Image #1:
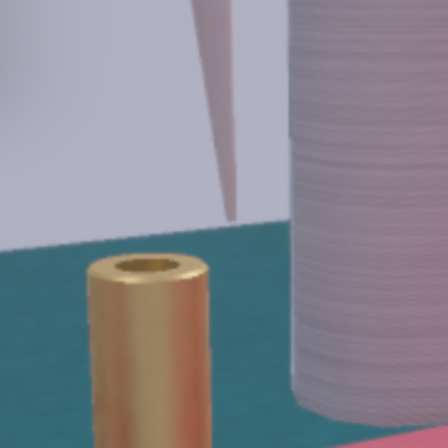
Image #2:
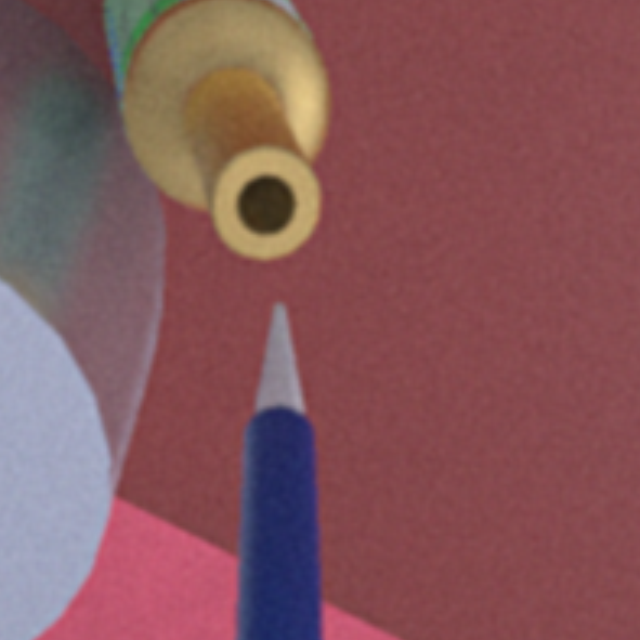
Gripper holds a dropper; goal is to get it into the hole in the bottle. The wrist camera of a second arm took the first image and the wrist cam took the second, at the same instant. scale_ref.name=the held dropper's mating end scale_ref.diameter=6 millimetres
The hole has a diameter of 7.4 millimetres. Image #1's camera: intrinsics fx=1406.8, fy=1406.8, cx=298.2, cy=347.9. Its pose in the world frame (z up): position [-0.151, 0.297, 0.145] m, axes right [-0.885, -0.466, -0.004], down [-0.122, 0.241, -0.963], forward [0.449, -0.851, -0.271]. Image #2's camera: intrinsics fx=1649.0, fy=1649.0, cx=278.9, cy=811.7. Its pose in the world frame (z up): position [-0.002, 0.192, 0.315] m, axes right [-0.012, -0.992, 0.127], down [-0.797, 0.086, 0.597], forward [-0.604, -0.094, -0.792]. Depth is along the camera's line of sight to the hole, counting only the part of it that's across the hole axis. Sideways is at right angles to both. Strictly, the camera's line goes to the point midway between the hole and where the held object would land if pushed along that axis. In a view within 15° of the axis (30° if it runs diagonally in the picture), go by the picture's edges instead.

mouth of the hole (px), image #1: (147, 265)
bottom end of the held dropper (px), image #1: (231, 220)
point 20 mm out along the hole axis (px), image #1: (141, 84)
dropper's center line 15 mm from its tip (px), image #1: (218, 82)
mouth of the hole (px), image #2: (266, 205)
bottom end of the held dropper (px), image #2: (279, 308)
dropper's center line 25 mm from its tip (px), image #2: (279, 386)
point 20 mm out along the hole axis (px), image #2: (287, 260)
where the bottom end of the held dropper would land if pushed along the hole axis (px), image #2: (273, 291)
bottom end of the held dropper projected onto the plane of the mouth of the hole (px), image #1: (232, 273)

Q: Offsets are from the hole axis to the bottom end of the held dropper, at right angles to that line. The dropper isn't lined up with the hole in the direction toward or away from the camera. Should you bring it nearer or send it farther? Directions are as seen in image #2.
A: Nearer

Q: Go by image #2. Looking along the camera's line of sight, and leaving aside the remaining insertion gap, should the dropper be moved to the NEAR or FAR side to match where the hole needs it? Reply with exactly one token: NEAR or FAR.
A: NEAR

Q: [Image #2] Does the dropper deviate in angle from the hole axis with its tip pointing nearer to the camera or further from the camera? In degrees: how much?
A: further, 3°

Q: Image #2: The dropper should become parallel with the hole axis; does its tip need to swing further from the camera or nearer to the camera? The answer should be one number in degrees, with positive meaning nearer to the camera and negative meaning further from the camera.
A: +3

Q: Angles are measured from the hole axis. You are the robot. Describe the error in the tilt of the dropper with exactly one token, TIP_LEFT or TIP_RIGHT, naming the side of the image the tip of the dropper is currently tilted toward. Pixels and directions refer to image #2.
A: TIP_RIGHT

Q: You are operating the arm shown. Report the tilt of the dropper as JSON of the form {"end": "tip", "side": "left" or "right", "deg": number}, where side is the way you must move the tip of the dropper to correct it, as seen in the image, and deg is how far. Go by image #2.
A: {"end": "tip", "side": "left", "deg": 7}

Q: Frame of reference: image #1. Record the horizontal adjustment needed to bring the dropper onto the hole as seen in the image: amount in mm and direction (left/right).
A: 9.4 mm left

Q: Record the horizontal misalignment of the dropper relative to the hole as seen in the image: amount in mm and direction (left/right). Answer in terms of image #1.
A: 9.4 mm right
